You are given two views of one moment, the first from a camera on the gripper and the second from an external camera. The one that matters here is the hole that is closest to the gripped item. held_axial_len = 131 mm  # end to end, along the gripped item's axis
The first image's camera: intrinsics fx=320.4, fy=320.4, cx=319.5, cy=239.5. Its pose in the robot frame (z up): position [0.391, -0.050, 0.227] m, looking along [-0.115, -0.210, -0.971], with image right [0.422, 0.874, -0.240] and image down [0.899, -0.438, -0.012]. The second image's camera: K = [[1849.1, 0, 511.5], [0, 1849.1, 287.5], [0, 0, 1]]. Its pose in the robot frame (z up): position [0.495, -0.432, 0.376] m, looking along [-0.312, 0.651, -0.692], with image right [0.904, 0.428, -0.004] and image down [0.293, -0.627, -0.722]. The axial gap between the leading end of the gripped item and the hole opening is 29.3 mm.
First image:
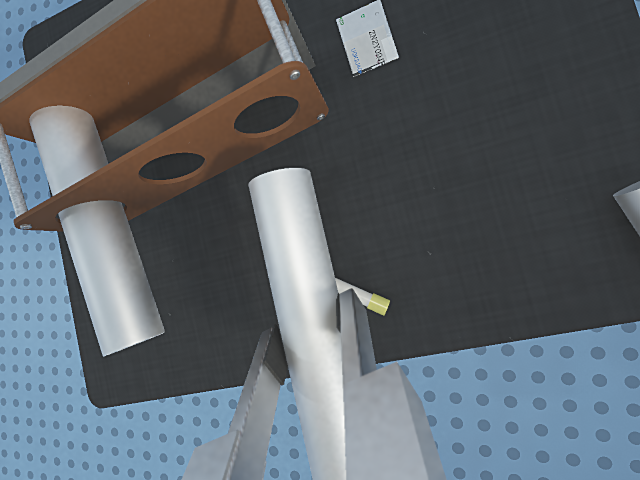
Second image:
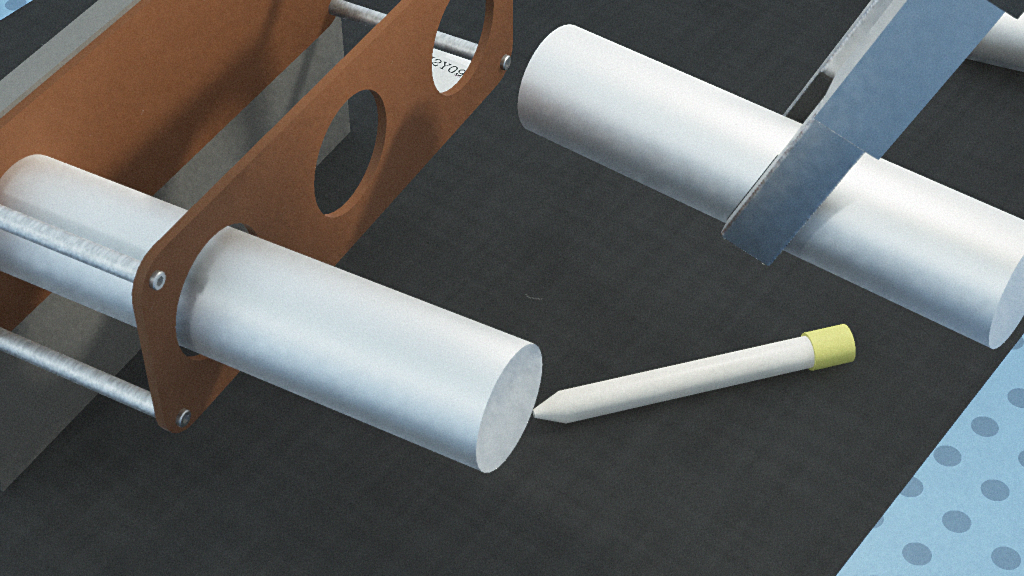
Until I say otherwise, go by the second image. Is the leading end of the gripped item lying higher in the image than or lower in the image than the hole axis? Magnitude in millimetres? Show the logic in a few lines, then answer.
Leading end at (552, 78), hole at (463, 35)
Gap along the axis ≈ 29.3 mm
Pushed straight in, it lands at (453, 46)
Its miss has a component of 13.2 px down in the image
Scale that way ≈ 3.83 px/mm
Offset = 13.2 / 3.83 = 3.4 mm
So: 3.4 mm lower

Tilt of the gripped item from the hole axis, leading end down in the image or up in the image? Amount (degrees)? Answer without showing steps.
5 degrees up

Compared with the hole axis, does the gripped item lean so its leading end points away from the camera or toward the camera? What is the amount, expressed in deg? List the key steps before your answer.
If it were straight, the gripped item would be seen about 69° from end-on
It's seen about 62° from end-on
Its tail end leans 69 - 62 = 7° toward the camera, so its leading end points away from the camera
So: 7 degrees away

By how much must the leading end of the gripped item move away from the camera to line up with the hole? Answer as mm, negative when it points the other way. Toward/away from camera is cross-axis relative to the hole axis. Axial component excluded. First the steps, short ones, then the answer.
The second image: leading end at (552, 78), hole at (463, 35)
The first image: leading end at (279, 179), hole at (267, 118)
Let g be the gap along the axis, d the offset away from the second image's camera, and s the offset downward in the second image
s ≈ 3.4 mm
In the second image it looks 24.9 mm out along the axis: 0.91 g + 0.41 d = 24.9
In the first image it looks -5.4 mm across the axis (right is positive): 0.89 d - 0.46 s = -5.4
Solving: g = 29.3 mm, d = -4.3 mm
So: 4.3
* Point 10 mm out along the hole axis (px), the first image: (275, 137)
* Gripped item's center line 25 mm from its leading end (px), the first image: (291, 231)
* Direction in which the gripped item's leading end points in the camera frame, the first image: [-0.23, -0.97, 0.08]
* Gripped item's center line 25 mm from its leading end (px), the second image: (632, 114)
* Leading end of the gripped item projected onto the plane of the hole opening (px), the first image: (257, 123)

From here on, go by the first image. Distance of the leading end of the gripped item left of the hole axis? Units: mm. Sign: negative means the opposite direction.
5.4

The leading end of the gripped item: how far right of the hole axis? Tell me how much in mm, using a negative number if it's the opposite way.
-5.4
